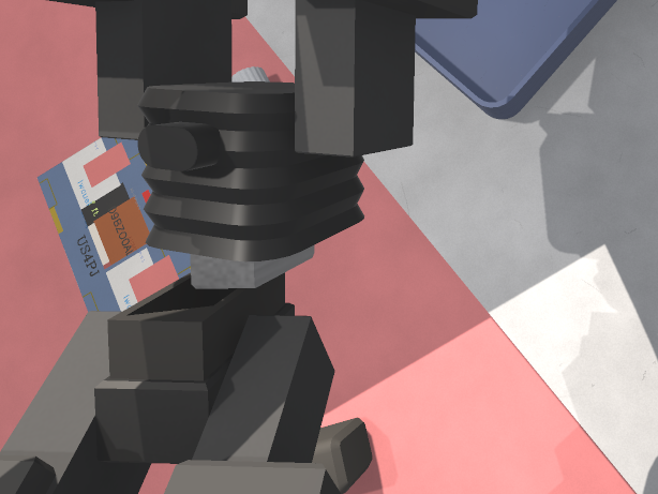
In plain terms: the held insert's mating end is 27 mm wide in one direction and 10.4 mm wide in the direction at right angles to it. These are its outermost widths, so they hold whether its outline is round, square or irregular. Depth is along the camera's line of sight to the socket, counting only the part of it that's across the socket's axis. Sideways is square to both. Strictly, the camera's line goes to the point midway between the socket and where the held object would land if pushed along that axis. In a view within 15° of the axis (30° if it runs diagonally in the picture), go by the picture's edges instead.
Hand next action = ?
Swing the held insert's rear end 3° away from the viewer, pivoting on its leading end. Turn it 16° anticlockwise, as seen from its rear end. Move the held insert 1.01 cm to the left and 0.42 cm toward the viewer. Then guide it straight in.
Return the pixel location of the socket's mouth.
[209, 285]
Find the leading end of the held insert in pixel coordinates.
[265, 268]
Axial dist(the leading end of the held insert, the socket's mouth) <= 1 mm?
yes
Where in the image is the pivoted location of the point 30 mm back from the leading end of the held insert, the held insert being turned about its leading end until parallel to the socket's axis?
[263, 123]
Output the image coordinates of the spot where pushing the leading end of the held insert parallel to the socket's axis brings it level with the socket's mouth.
[265, 272]
